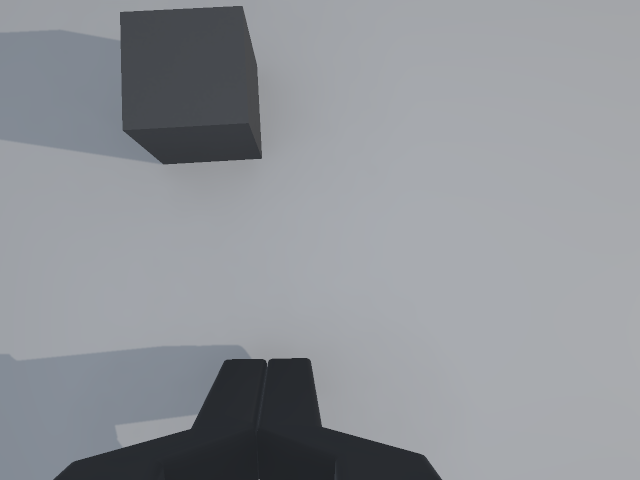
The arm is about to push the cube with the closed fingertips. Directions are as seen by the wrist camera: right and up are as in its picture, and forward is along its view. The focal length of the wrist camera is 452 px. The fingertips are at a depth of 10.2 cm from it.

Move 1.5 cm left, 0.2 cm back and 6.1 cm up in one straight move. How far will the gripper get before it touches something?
About 4.9 cm
